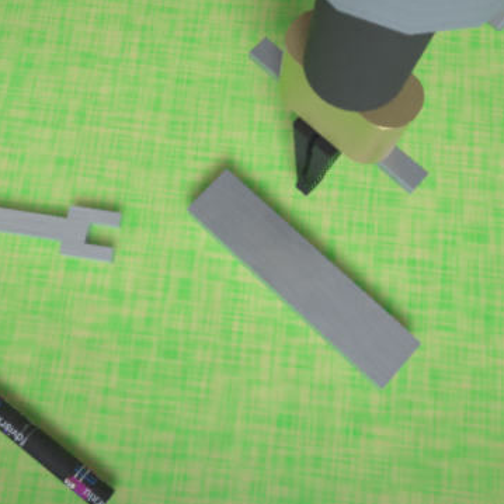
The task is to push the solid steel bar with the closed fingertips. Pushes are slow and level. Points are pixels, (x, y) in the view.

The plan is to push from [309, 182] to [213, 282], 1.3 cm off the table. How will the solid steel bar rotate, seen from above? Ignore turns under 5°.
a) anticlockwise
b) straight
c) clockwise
a
